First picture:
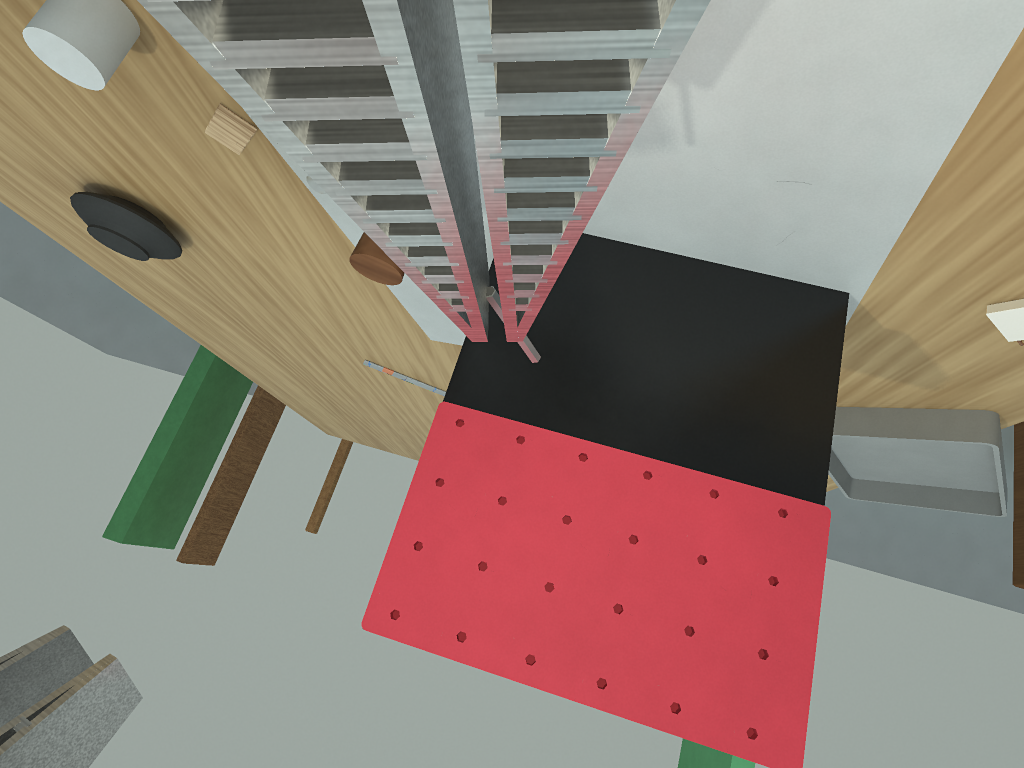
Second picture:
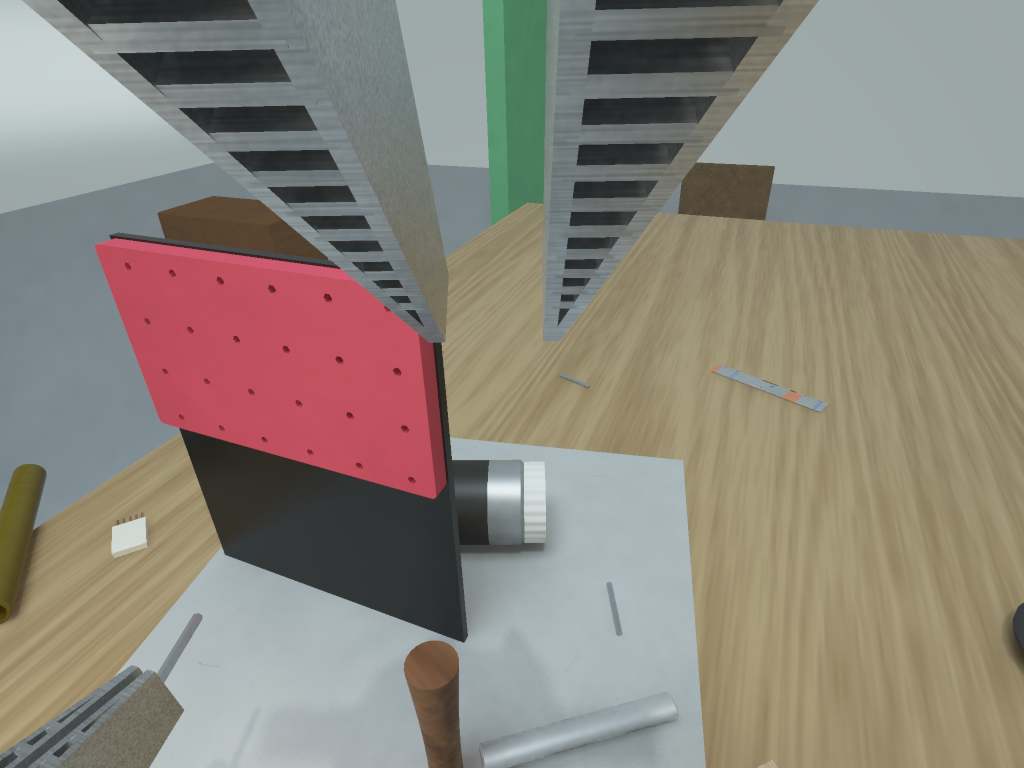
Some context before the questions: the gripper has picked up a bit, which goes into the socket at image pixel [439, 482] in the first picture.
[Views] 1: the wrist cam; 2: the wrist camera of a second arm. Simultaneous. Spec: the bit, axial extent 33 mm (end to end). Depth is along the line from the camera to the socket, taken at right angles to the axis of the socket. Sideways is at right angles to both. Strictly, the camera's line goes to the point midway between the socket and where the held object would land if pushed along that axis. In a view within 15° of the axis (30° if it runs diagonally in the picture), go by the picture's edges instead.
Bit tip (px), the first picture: [535, 358]
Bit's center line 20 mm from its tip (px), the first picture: [509, 320]
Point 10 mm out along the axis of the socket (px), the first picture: [435, 477]
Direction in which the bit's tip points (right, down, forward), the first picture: [0.35, 0.41, 0.84]
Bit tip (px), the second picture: [198, 615]
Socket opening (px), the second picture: [405, 429]
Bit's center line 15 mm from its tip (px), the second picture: [173, 657]
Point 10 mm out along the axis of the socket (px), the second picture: [390, 443]
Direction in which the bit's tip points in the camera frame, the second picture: [0.07, -0.52, 0.85]
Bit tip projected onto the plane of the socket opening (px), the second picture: [349, 469]
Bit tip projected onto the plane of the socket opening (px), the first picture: [536, 435]
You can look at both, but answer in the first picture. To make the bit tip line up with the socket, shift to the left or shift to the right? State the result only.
Left
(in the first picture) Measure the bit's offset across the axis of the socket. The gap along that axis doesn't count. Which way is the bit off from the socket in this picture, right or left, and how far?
Right, 38 mm
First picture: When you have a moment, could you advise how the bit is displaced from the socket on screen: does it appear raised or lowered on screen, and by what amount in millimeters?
Raised, 19 mm
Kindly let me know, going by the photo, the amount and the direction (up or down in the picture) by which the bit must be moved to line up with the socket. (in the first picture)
Down, 19 mm
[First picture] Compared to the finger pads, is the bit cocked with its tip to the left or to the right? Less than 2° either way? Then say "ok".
Right
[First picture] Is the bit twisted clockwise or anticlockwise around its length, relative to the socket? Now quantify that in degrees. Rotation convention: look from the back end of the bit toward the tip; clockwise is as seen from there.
Can't tell exactly from this view: somewhere between 5.0° anticlockwise and 34.0° anticlockwise. A closer look or another angle would help.
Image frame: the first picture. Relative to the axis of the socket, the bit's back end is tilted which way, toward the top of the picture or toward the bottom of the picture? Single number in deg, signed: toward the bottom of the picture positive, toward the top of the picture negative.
-6.1
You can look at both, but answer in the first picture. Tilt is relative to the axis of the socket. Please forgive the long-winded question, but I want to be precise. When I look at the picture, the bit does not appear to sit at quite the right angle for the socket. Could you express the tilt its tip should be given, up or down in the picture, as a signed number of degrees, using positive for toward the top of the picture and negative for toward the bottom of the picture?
+6.1°
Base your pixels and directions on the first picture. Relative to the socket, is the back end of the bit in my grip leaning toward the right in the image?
No
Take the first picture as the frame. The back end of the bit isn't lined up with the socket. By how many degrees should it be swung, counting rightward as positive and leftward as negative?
+18.1°
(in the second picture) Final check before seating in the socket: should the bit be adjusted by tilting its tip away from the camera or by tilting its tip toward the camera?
It should be adjusted by tilting its tip 12.5° toward the camera.
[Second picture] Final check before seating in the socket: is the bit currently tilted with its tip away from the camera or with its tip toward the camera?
It is tilted with its tip 12.5° away from the camera.
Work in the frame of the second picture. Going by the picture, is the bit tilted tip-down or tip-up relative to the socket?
tip-up
